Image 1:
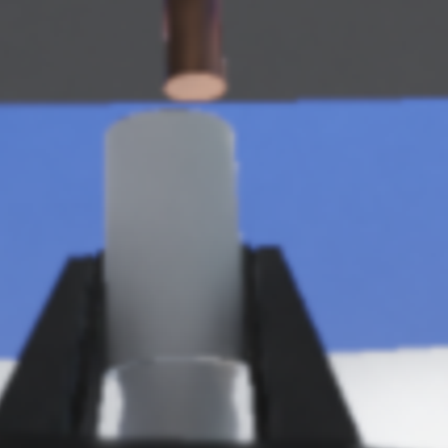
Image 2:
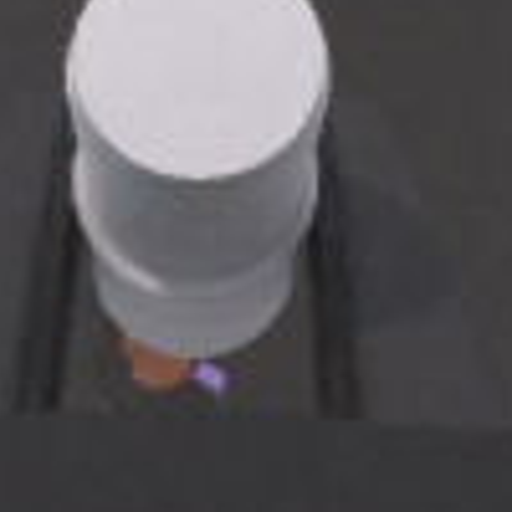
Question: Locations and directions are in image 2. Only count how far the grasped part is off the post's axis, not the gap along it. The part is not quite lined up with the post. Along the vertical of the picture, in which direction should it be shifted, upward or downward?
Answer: Upward
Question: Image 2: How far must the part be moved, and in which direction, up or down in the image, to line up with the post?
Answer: 1.4 mm up
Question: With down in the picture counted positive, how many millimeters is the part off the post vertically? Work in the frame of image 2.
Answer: 1.4 mm
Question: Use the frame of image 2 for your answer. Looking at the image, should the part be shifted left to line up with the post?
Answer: Yes
